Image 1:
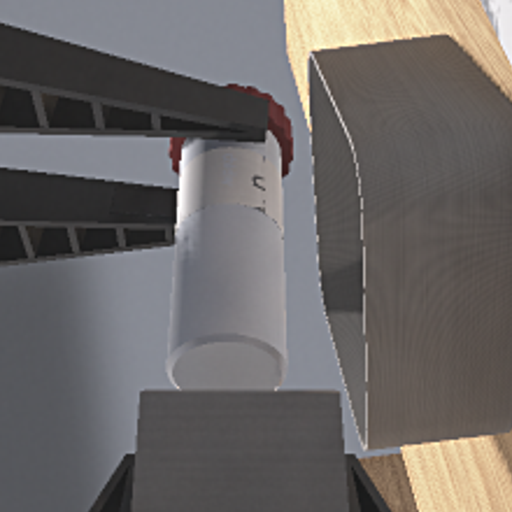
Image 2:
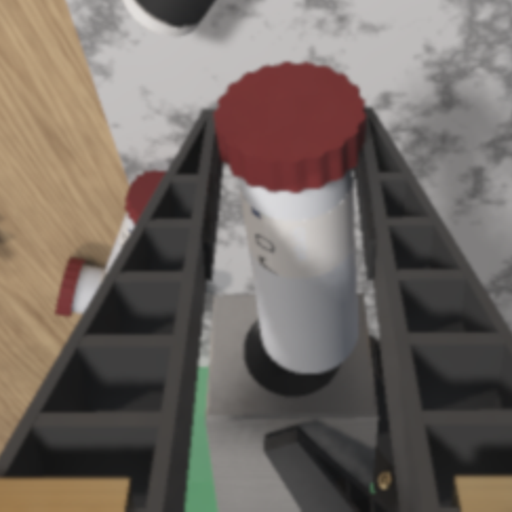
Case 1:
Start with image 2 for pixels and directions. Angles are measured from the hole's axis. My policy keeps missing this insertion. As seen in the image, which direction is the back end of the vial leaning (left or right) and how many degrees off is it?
Left, 3.1 degrees

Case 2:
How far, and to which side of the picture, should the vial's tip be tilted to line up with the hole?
3.1° to the left

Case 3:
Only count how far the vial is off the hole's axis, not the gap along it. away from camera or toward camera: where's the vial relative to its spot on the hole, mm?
toward camera, 2.9 mm

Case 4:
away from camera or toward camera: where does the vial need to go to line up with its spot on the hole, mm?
away from camera, 2.9 mm

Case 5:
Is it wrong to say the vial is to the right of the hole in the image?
No
